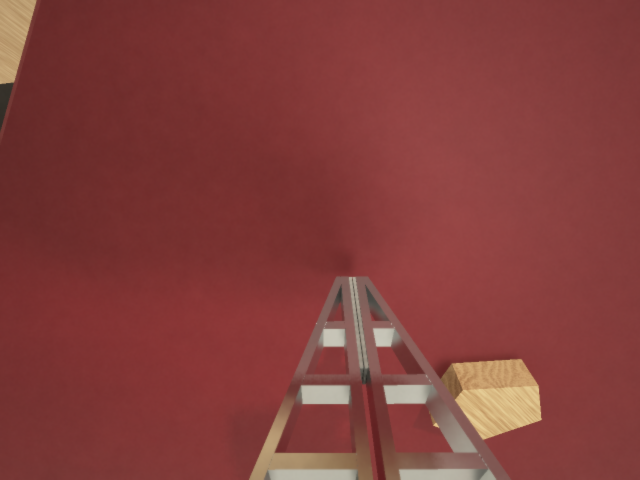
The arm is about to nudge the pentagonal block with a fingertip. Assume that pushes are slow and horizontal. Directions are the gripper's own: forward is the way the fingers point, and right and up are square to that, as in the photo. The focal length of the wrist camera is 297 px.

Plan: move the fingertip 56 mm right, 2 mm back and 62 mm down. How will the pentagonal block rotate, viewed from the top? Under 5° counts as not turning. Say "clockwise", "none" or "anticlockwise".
none
